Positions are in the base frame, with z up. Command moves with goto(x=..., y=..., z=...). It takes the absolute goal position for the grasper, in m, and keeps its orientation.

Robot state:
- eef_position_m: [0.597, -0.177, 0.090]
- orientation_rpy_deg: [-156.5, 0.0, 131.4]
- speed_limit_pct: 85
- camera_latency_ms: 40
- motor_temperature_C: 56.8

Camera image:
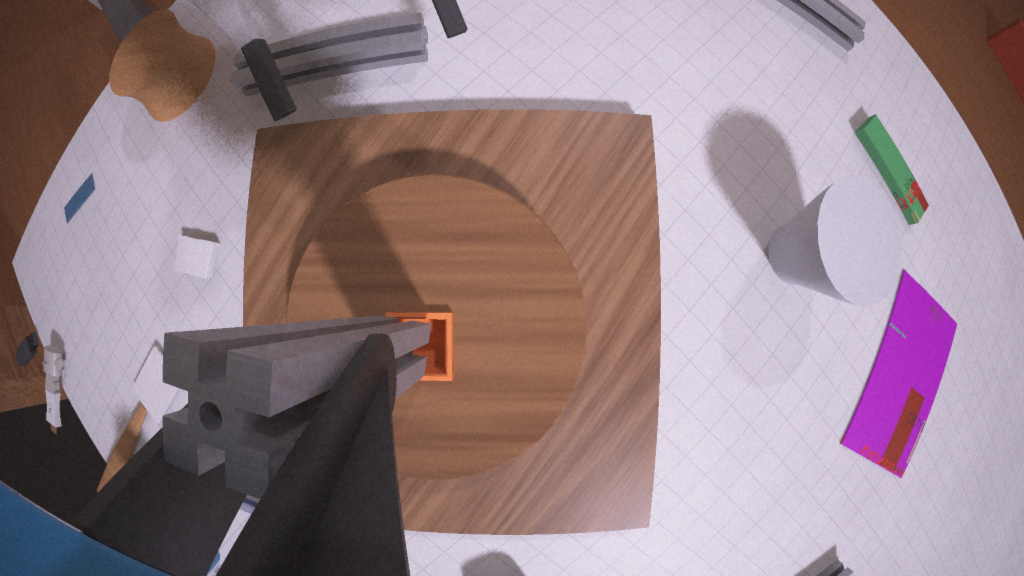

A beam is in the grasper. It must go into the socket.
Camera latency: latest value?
40 ms
